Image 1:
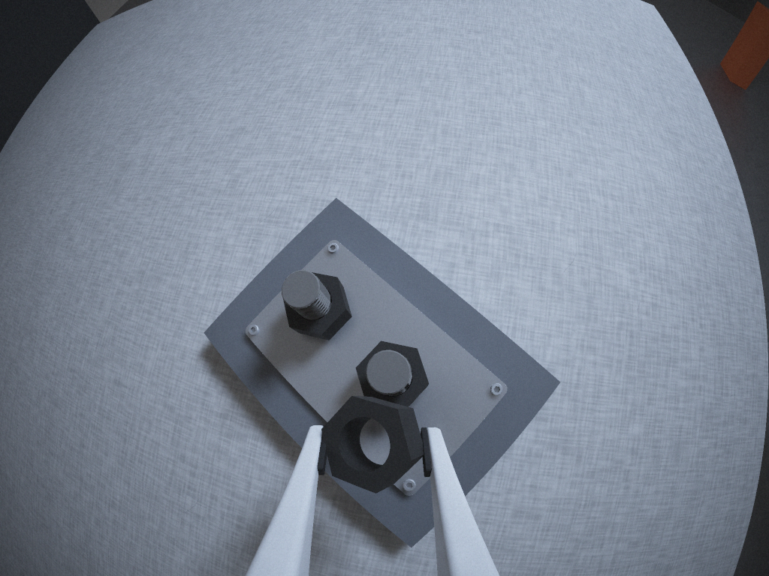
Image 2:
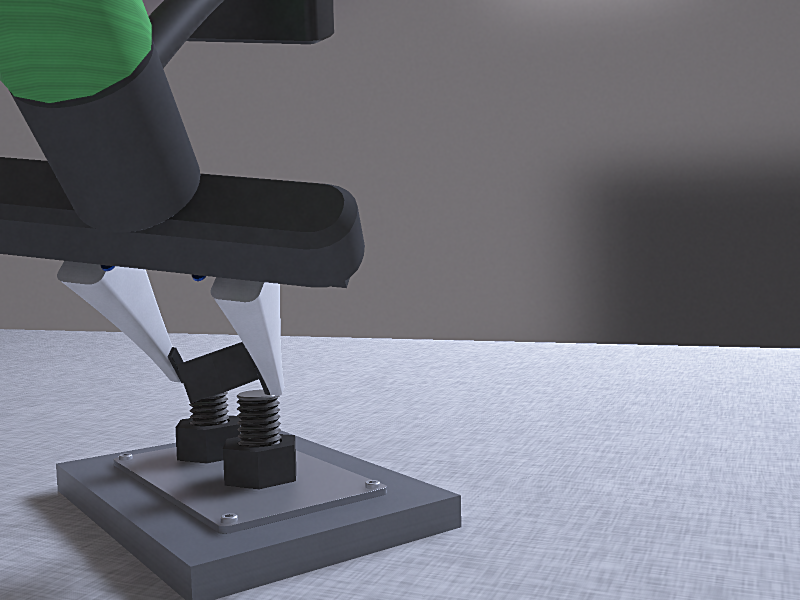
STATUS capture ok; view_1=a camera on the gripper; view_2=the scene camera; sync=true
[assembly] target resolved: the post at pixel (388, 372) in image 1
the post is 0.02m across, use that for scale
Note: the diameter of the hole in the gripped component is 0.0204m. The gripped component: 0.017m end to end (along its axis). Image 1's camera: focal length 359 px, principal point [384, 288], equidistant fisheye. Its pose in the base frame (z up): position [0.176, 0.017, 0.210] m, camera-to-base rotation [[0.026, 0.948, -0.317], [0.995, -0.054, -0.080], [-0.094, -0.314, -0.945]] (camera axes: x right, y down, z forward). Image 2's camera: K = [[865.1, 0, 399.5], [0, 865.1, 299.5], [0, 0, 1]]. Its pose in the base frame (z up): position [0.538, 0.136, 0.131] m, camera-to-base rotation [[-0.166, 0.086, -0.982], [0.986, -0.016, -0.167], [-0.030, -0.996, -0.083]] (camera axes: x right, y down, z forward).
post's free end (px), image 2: [257, 393]
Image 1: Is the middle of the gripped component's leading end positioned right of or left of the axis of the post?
left
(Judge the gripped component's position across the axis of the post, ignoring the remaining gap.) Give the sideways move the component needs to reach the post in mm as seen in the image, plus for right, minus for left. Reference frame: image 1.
+1.5 mm
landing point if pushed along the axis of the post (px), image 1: [384, 438]
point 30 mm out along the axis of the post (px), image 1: [380, 364]
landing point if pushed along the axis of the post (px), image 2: [230, 406]
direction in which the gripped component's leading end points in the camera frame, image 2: [0.33, 0.94, 0.02]
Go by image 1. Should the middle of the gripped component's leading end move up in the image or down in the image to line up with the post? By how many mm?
28.5 mm up
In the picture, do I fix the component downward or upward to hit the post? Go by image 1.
Fix it upward in the picture.
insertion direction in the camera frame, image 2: [0.03, 1.00, 0.08]
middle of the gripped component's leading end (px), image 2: [230, 388]
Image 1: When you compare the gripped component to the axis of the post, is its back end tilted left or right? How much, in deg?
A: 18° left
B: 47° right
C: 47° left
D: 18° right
A
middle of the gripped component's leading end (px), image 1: [382, 440]
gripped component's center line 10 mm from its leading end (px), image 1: [371, 442]
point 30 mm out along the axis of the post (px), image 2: [254, 328]
